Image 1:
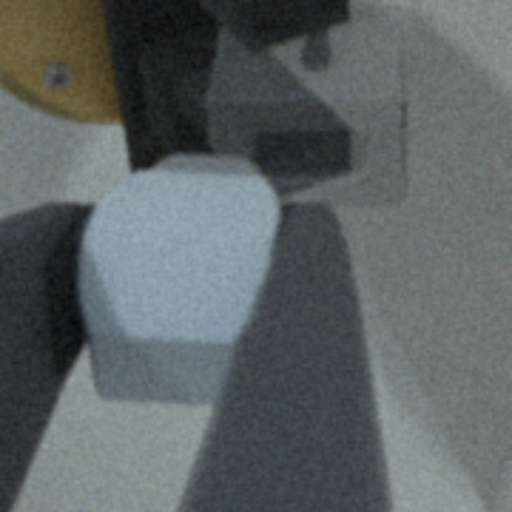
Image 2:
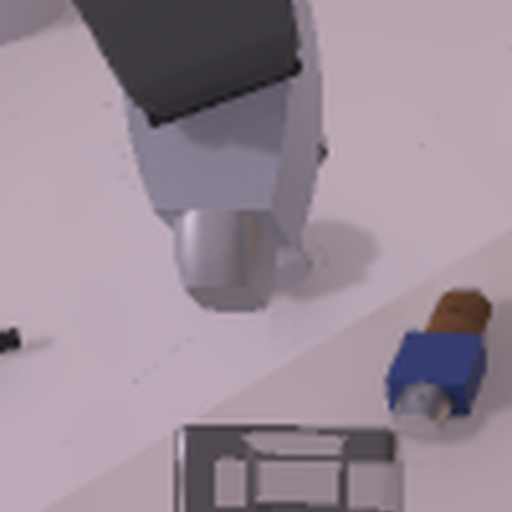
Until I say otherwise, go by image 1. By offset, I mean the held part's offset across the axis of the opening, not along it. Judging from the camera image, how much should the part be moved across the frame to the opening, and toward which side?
12.4 mm toward the right
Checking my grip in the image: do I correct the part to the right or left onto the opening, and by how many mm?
Right, 12.4 mm
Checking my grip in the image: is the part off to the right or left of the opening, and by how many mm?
Left, 12.4 mm
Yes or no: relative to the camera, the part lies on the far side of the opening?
No
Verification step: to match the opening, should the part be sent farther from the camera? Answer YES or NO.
YES
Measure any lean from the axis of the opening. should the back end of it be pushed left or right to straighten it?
right
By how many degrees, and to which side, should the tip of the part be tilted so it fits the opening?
2° to the left
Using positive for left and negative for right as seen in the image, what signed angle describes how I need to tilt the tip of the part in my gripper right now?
2°
